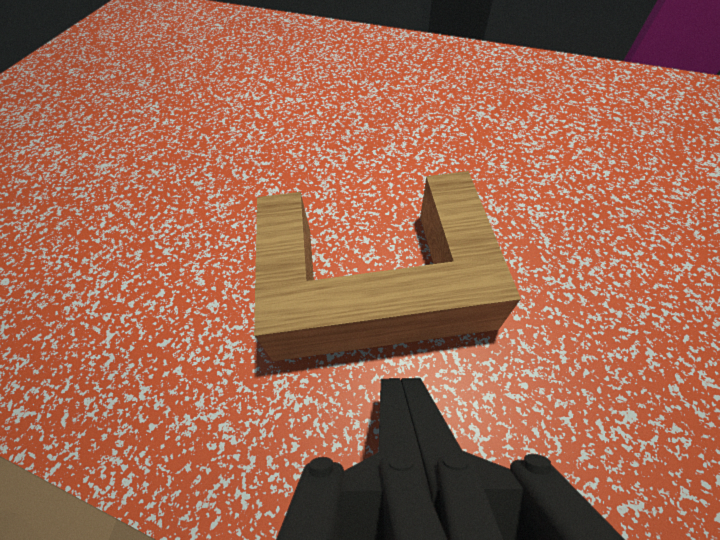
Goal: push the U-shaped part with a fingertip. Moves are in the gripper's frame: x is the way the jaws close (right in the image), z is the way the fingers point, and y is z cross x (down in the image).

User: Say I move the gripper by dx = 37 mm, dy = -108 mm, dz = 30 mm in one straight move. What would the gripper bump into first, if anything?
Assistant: The U-shaped part
